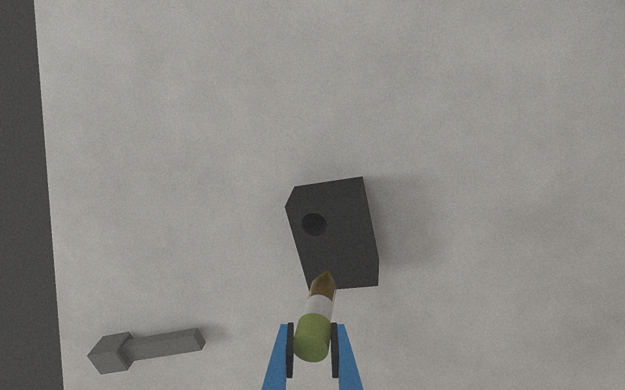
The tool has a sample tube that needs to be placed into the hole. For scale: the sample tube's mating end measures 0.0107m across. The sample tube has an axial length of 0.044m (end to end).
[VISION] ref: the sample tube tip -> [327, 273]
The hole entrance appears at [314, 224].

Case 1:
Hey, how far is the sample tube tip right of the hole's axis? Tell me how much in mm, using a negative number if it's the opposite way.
+12
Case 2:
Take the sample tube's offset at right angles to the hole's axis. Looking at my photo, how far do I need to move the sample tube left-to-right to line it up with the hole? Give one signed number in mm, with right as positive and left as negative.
-12 mm
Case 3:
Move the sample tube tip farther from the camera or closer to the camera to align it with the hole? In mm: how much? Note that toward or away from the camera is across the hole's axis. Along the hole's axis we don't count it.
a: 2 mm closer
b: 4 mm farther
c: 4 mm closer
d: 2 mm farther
c
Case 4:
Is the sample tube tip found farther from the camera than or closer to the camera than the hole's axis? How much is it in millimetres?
4 mm farther
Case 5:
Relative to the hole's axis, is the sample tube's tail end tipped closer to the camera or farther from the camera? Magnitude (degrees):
0.0°
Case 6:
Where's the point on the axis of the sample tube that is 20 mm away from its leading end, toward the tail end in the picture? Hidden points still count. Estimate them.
[320, 303]
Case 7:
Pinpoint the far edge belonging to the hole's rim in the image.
[311, 235]
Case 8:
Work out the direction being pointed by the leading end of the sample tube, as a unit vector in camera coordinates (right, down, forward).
[0.17, -0.44, 0.88]
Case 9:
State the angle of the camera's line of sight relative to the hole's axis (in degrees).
31.6
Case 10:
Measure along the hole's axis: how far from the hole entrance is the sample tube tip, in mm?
29 mm
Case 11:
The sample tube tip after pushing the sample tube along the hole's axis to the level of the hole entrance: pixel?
[334, 237]
